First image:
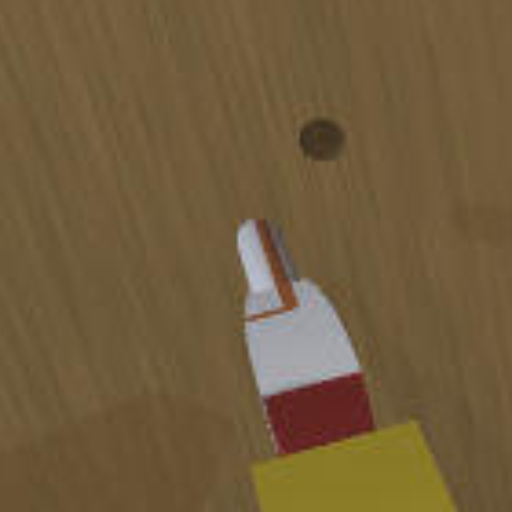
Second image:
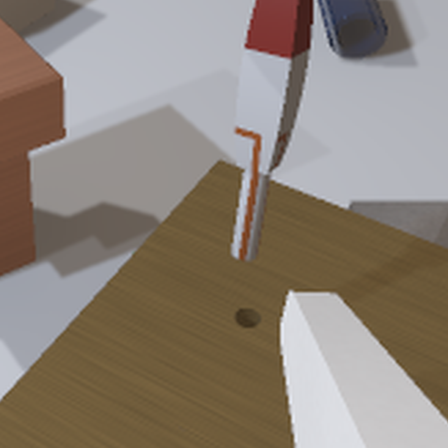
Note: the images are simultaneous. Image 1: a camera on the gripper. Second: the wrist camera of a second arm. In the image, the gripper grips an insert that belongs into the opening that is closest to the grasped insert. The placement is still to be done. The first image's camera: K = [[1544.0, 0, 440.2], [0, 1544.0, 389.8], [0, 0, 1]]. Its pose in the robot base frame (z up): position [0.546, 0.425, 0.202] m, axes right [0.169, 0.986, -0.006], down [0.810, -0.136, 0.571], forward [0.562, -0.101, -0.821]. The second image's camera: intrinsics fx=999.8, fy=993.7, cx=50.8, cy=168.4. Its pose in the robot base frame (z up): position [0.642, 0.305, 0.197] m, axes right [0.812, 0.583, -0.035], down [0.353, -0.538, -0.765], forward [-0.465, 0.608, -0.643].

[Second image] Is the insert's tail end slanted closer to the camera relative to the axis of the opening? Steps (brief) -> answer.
If it were straight, the insert would be seen about 46° from end-on
It's seen about 60° from end-on
Its tail end leans 60 - 46 = 14° farther from the camera, so its tip points closer to the camera
Answer: No
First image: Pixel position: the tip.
(259,239)
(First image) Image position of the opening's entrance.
(322,140)
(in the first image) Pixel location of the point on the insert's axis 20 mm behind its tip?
(296,350)
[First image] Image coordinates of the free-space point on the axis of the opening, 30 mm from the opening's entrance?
(293,324)
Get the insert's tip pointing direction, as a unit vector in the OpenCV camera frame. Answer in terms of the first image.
[-0.23, -0.46, 0.86]
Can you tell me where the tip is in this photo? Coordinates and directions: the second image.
(244,254)
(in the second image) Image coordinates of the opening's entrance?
(247,317)
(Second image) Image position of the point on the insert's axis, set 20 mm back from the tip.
(265,125)
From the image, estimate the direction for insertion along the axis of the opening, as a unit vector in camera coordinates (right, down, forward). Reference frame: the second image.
[0.04, 0.77, 0.64]
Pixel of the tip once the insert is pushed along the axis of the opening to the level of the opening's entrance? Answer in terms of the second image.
(234,332)
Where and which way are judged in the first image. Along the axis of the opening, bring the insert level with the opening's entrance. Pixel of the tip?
(279,144)
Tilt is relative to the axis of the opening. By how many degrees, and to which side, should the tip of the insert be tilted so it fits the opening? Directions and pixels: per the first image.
12° to the right
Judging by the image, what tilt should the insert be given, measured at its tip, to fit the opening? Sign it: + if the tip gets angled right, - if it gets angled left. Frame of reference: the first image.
12°
